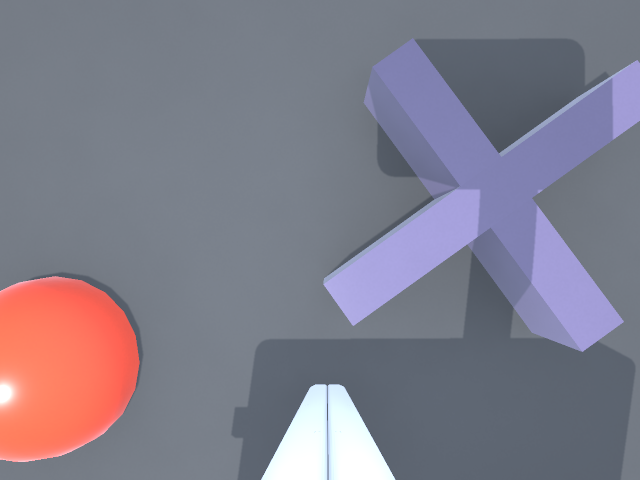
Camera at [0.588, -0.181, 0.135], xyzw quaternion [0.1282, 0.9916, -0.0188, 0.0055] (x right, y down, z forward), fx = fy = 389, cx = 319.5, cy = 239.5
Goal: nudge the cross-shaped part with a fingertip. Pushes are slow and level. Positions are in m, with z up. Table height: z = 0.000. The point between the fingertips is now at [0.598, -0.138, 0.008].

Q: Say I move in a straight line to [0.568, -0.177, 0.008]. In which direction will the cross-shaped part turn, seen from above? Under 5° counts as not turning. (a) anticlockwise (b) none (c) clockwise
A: c

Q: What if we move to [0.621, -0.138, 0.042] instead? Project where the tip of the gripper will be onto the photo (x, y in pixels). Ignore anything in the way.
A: [233, 464]

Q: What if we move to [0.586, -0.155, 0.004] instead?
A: [349, 327]

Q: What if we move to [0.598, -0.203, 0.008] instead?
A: [277, 197]

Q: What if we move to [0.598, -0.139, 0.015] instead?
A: [327, 396]

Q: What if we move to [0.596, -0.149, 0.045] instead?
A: [325, 395]
